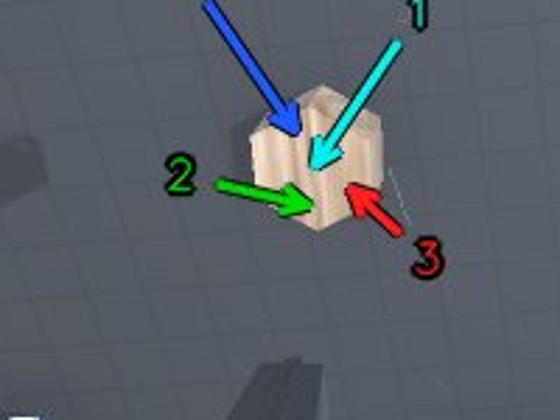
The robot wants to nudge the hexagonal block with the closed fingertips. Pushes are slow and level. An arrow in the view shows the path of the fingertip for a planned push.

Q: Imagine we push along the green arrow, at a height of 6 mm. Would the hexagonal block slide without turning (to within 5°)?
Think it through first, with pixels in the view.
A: The push goes from (220, 184) to (307, 205).
In the view, it goes mostly right.
The center of mass is at (319, 157). Projected to the push's height, it's at (322, 153).
The push's line passes below the center of mass.
Pushing right, below the center of mass, turns it counterclockwise.
Answer: No.
